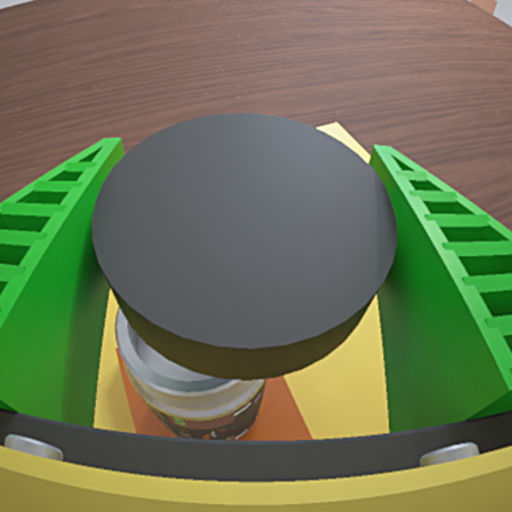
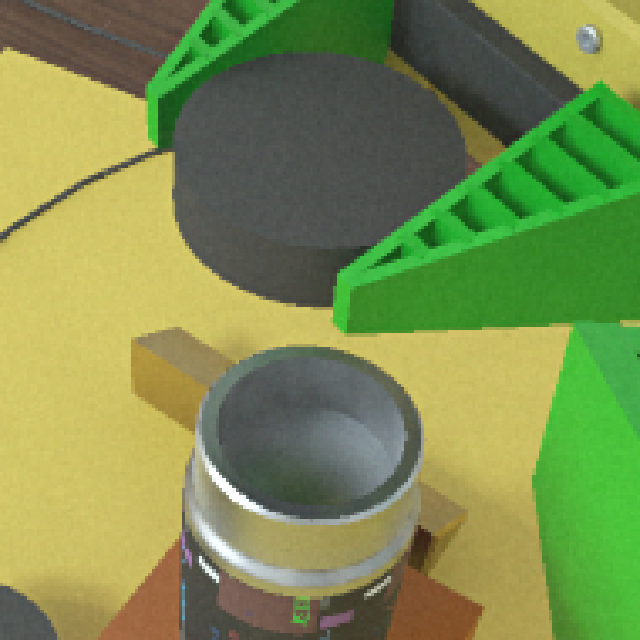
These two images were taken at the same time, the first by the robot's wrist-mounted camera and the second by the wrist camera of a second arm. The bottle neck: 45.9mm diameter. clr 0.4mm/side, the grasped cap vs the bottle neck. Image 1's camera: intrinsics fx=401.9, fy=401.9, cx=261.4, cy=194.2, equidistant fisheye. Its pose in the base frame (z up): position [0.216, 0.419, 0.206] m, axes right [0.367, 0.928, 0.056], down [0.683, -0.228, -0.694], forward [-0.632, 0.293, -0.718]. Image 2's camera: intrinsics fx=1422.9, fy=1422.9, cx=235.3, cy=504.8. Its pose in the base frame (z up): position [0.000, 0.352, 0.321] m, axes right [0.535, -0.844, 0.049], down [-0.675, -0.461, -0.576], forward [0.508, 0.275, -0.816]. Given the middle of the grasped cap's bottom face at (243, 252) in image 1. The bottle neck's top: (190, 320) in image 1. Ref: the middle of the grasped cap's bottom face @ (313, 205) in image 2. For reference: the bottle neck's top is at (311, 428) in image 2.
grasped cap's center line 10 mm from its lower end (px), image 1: (245, 217)
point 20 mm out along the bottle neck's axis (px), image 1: (183, 284)
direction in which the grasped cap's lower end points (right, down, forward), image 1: [-0.06, 0.69, 0.72]
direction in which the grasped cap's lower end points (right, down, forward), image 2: [-0.05, 0.58, 0.81]
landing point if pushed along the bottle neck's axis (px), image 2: (292, 367)
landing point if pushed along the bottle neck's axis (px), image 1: (240, 343)

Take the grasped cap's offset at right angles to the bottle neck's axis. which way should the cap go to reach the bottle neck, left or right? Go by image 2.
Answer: right

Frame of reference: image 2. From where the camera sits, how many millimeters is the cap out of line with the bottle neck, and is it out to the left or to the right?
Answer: 5 mm, to the left

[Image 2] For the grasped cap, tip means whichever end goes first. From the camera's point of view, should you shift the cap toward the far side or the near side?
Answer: The near side

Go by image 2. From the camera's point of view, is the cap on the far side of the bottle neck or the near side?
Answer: The far side
